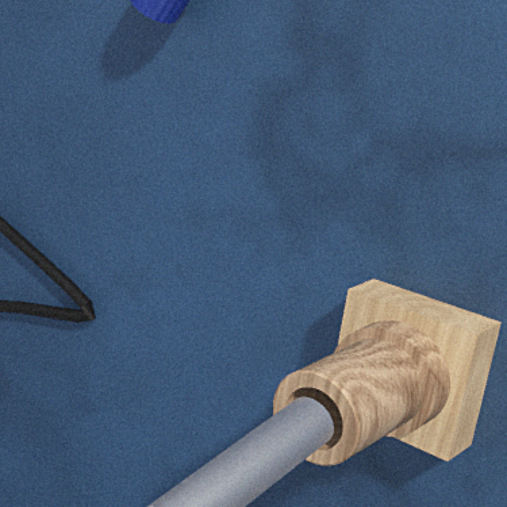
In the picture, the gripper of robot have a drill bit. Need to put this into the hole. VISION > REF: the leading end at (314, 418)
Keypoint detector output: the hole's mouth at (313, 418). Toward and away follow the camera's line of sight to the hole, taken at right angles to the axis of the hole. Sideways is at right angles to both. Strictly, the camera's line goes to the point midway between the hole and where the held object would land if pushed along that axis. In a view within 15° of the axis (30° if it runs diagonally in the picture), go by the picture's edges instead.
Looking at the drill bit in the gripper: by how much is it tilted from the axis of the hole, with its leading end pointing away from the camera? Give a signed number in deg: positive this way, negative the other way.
-7.7
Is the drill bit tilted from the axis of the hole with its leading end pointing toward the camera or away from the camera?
toward
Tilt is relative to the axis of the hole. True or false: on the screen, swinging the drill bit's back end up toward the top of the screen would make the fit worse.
False
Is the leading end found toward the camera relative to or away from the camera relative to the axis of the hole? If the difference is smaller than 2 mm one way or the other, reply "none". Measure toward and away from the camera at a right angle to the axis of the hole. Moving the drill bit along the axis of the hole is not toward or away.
toward
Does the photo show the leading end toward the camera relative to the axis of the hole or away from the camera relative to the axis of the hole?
toward
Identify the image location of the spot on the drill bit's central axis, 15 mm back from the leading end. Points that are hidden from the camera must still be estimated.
(261, 458)
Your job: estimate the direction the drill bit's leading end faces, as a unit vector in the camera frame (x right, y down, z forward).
[0.73, -0.34, 0.59]
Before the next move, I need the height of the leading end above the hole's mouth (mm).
3 mm
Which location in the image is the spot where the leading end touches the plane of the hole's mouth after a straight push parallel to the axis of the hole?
(323, 413)
